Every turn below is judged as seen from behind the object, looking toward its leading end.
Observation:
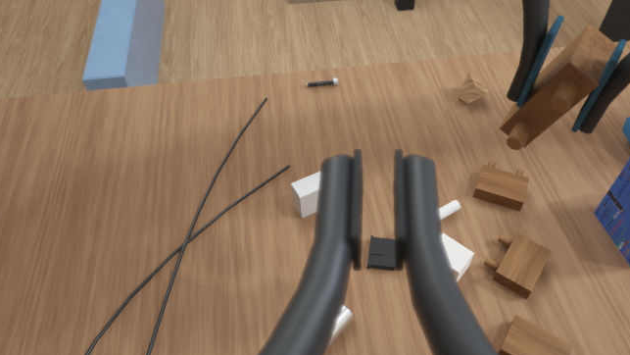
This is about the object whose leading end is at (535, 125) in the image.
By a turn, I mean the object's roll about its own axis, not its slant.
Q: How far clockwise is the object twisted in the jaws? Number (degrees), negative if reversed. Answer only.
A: -18
